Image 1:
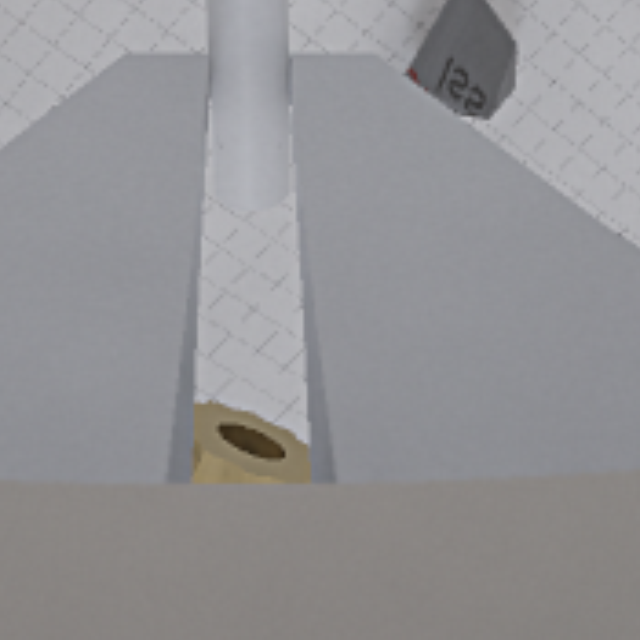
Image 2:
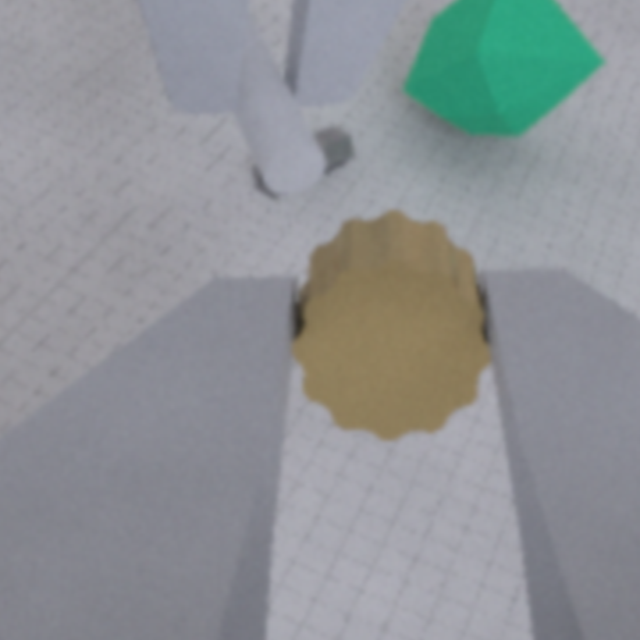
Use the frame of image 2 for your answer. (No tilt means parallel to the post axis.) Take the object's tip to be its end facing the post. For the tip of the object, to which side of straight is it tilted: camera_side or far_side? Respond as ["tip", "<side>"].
["tip", "far_side"]

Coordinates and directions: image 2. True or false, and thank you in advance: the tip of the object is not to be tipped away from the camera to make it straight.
True

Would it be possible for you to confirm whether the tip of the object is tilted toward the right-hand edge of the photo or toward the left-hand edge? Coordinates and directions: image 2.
It is tilted toward the right-hand edge.

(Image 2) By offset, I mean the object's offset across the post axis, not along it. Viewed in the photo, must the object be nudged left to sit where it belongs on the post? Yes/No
Yes

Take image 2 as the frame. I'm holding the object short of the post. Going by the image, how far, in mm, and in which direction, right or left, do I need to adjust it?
3 mm, left

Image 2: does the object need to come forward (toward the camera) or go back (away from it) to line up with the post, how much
back, 8 mm

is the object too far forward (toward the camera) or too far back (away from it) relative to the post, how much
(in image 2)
too far forward, 8 mm

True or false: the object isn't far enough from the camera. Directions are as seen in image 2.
True
